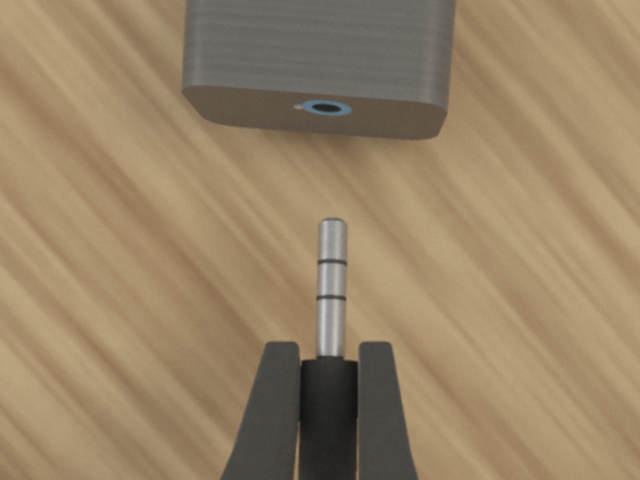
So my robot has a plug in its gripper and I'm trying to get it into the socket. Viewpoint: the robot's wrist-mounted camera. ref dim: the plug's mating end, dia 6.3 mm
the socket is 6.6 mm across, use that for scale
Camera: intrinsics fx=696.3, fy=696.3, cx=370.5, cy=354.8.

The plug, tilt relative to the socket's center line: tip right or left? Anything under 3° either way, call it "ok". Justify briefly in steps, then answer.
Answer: Tip at (333, 220)
50 mm back along its center line: (327, 458)
If it were straight, that would be at (317, 452)
The difference has a component of 9.8 px right
At about 4.74 px/mm, that's 9.8 / 4.74 = 2.1 mm
Its back end leans asin(2.1 / 50) = 2° that way, so its tip points left
Answer: ok

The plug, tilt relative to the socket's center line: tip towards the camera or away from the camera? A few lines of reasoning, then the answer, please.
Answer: If it were straight, the plug would be seen about 83° from end-on
It's seen about 74° from end-on
Its back end leans 83 - 74 = 9° towards the camera, so its tip points away from the camera
Answer: away

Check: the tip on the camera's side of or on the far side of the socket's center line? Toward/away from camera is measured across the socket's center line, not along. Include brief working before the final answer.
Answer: Tip at (333, 220), socket at (326, 107)
Gap along the axis ≈ 24.6 mm
Pushed straight in, it lands at (341, 102)
Its miss has a component of 7.2 px towards the camera
Scale that way ≈ 1.33 px/mm
Offset = 7.2 / 1.33 = 5.4 mm
Answer: camera's side

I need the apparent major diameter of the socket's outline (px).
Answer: 30 px

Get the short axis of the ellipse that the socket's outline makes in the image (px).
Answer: 8 px

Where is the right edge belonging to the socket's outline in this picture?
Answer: (341, 109)

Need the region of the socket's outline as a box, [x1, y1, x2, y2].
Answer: [311, 103, 341, 112]

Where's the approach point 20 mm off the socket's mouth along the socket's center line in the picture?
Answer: (320, 201)

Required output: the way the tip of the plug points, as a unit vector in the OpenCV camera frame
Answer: [0.02, -1.00, 0.09]

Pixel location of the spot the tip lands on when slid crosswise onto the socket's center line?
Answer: (319, 222)
